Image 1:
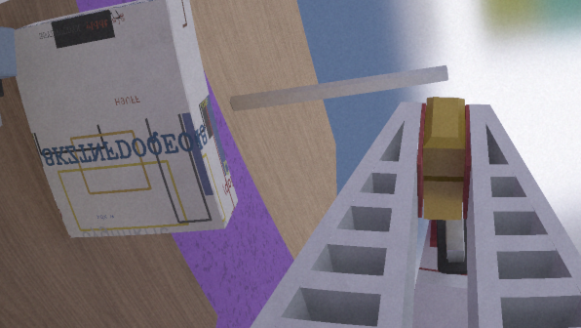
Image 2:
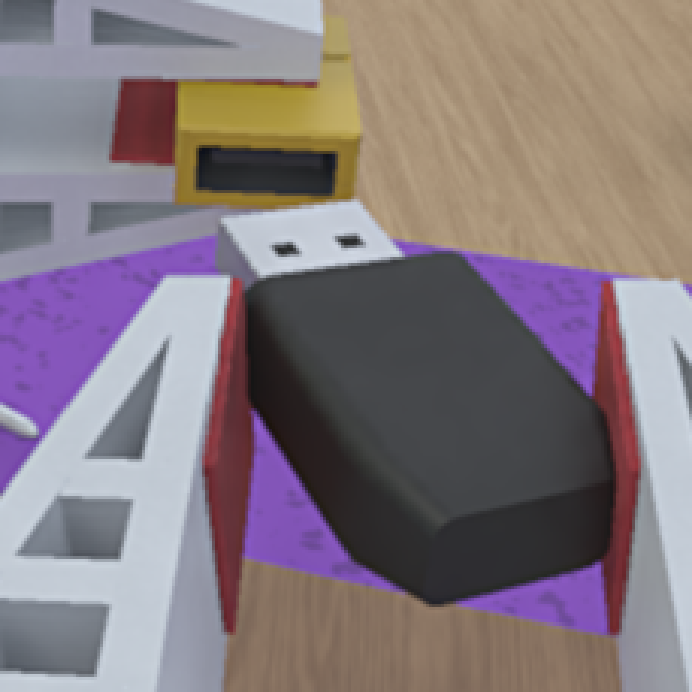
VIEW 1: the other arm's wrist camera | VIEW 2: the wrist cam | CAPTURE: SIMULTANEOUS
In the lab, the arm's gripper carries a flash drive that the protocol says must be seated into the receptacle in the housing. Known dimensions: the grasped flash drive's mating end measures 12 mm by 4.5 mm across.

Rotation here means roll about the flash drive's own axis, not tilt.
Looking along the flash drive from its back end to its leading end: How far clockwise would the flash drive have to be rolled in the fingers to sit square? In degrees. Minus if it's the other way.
-9

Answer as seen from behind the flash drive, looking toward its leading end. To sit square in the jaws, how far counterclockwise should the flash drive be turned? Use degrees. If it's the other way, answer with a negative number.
9
